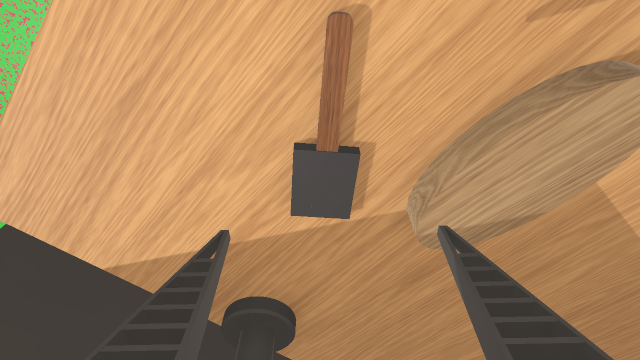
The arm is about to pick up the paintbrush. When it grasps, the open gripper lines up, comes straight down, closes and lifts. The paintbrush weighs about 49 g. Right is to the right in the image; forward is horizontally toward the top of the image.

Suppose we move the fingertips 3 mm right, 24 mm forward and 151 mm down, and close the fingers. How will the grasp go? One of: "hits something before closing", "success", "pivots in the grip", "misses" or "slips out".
success
